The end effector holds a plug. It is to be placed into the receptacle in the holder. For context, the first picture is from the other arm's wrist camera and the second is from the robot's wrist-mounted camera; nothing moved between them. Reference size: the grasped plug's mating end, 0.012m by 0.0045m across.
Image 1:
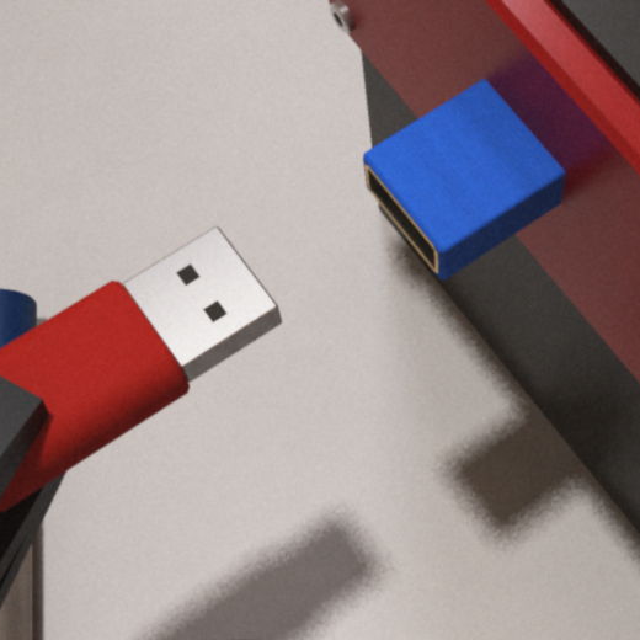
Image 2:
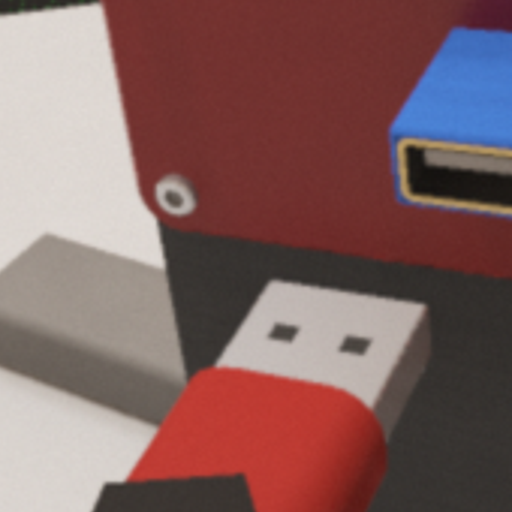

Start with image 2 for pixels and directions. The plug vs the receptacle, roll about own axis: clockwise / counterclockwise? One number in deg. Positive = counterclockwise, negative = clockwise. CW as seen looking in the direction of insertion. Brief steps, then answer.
Across its tip, its midline runs from (273, 302) to (430, 328)
Matched to the receptacle, that would run from (273, 302) to (430, 328)
So it's rolled about 0°
Answer: 0

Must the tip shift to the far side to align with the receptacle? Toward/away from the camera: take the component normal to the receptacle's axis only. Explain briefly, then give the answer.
Image 2: tip at (350, 315), receptacle at (482, 178)
Image 1: tip at (250, 273), receptacle at (401, 218)
Let g be the gap along the axis, d the offset away from image 2's camera, and s the offset to the right in image 2
s ≈ -3.7 mm
In image 2 it looks 13.1 mm out along the axis: 0.61 g + 0.79 d + 0.02 s = 13.1
In image 1 it looks 16.9 mm out along the axis: 0.97 g + 0.24 d + 0.01 s = 16.9
Solving: g = 16.5 mm, d = 3.9 mm
Answer: no

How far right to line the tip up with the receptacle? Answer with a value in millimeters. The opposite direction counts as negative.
3.7

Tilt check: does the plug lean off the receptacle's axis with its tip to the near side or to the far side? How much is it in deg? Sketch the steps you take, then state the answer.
Tip at (350, 315)
10 mm back along its center line: (299, 403)
If it were straight, that would be at (299, 404)
The difference has a component of 0.9 px to the near side
At about 9.97 px/mm, that's 0.9 / 9.97 = 0.1 mm
Its rear end leans asin(0.1 / 10) = 1° that way, so its tip points to the far side
Answer: far side, 1°
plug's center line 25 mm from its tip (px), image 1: (45, 402)
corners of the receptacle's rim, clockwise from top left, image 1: (367, 167), (434, 250), (435, 270), (370, 189)
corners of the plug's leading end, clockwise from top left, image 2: (270, 278), (428, 303), (433, 353), (277, 326)
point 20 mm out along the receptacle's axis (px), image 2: (398, 337)
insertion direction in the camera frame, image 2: [0.45, -0.53, 0.72]
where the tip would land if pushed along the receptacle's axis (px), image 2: (422, 189)
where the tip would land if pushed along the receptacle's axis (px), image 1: (376, 194)
